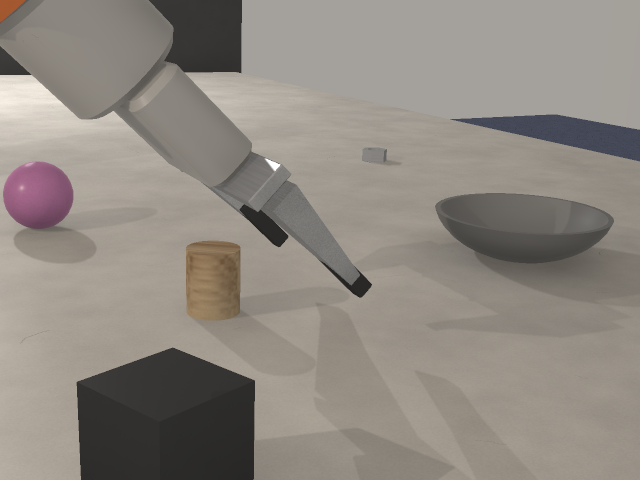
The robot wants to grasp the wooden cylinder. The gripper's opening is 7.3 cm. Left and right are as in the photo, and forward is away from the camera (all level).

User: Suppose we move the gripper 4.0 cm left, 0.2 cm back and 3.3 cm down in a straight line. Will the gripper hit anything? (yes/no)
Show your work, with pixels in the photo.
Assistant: Path of the gripper's tip: [318, 262] to [230, 328]
Height above the table: 2.1 cm to -1.1 cm
After 3.1 cm, a finger hits the table at [230, 283].
Answer: yes
